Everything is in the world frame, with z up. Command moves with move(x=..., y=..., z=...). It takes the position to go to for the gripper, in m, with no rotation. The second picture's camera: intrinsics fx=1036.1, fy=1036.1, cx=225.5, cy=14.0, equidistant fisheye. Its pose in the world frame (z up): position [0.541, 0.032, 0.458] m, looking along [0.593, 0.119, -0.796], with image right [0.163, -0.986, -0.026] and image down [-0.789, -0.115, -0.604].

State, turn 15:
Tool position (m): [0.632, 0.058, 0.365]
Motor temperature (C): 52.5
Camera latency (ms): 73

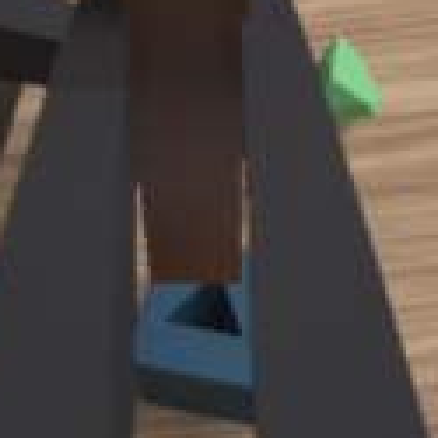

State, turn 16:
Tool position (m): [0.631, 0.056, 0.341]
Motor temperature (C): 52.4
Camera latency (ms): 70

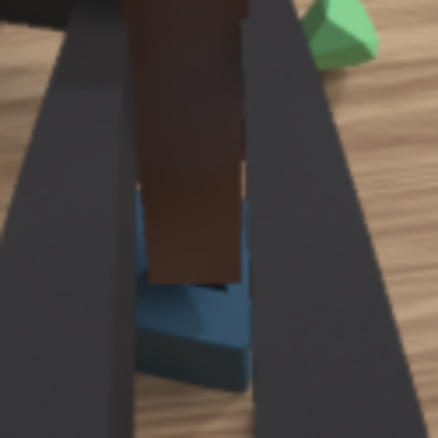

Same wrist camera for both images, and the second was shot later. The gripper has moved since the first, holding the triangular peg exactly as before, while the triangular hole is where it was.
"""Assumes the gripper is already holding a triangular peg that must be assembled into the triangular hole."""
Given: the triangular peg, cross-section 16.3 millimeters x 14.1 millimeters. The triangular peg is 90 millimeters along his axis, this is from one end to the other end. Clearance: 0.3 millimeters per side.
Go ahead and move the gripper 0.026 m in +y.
move(x=0.631, y=0.082, z=0.341)

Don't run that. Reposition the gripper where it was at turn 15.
move(x=0.632, y=0.058, z=0.365)
